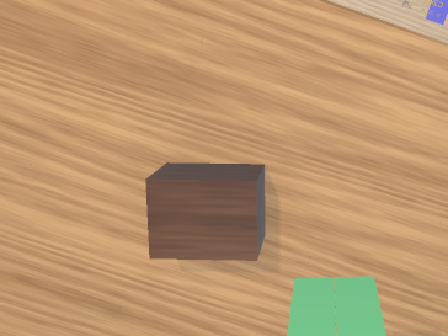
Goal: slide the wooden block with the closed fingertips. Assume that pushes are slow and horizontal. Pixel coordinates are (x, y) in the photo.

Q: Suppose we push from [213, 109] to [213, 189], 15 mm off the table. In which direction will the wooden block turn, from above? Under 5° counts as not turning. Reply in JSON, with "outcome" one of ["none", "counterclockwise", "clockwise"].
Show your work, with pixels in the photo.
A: In the photo, it goes mostly down.
The center of mass is at [209, 209].
The push's line passes through the center of mass.
Pushing down, through the center of mass, slides it with almost no turn.
Answer: {"outcome": "none"}
